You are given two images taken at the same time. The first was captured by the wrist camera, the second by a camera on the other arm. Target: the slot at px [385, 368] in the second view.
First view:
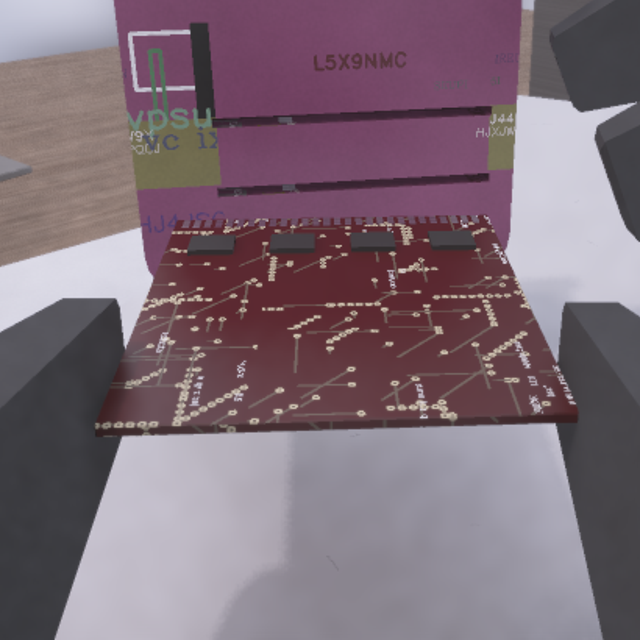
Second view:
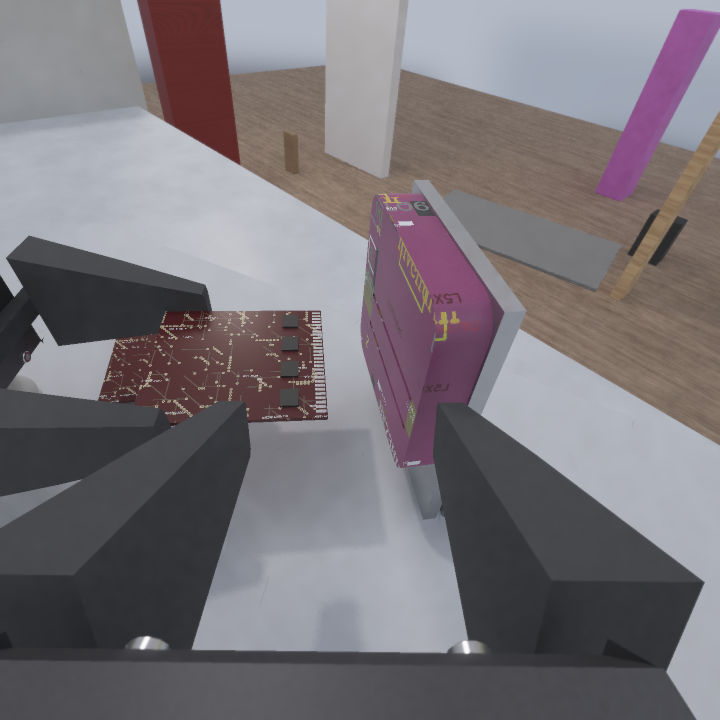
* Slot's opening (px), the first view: (355, 184)
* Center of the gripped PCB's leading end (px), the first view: (333, 221)
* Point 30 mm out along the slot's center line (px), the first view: (374, 240)
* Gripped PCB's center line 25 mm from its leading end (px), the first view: (335, 278)
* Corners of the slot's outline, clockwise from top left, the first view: (219, 188), (487, 173), (486, 181), (220, 197)
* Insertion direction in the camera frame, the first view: [-0.13, -0.38, 0.92]
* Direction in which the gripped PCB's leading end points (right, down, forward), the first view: [-0.06, -0.37, 0.93]
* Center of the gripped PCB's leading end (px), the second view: (323, 358)
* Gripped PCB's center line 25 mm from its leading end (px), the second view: (259, 359)
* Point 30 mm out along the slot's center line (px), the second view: (309, 375)
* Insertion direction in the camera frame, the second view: [0.98, -0.08, 0.18]
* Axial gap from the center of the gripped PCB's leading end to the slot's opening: 24 mm
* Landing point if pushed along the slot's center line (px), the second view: (381, 353)
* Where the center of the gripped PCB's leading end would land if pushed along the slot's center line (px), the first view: (323, 179)
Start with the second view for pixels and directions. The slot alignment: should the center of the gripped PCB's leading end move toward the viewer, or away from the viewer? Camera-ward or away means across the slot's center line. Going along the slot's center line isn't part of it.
Toward
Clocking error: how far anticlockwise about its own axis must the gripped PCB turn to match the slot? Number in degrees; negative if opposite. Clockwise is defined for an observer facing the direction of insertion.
1
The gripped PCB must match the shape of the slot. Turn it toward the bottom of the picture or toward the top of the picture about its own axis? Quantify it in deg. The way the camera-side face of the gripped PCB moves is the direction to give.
Up, 1°
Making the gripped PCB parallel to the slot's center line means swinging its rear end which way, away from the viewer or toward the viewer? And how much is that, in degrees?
Toward, 3°
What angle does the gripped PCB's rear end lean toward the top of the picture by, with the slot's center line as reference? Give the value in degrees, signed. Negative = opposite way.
4
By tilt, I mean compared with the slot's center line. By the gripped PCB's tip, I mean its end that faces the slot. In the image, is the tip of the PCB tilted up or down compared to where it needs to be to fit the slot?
down
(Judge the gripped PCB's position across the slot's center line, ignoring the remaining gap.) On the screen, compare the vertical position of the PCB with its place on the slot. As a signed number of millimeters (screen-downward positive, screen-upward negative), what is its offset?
-6 mm
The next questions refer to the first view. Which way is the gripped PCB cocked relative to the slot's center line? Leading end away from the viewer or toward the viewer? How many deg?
Away, 1°
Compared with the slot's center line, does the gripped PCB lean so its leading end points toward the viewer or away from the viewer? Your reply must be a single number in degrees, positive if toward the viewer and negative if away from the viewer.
-1
